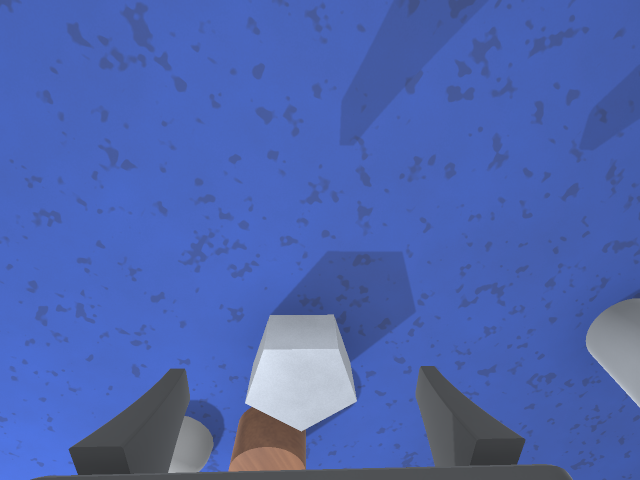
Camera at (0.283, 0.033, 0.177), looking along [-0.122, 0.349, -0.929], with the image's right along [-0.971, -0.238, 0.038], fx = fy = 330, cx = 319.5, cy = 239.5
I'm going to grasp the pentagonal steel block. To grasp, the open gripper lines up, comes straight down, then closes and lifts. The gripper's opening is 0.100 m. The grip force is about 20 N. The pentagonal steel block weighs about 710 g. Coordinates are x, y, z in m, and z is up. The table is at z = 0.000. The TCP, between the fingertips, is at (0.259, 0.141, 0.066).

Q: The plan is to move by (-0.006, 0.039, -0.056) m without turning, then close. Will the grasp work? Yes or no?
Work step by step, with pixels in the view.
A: Open fingertips: (220, 361) and (377, 360)
Their height above the table: 0.010 m
Way in: clear.
The fingers overlap it by 0.023 m from their tips.
Width at the pads: 0.065 m
Once gripped, the pads press on it head-on.
Weight: about 710 g
Center of mass: (301, 368), 0.001 m horizontally from the middle of where it's gripped
The pads can hold that.
Answer: Yes
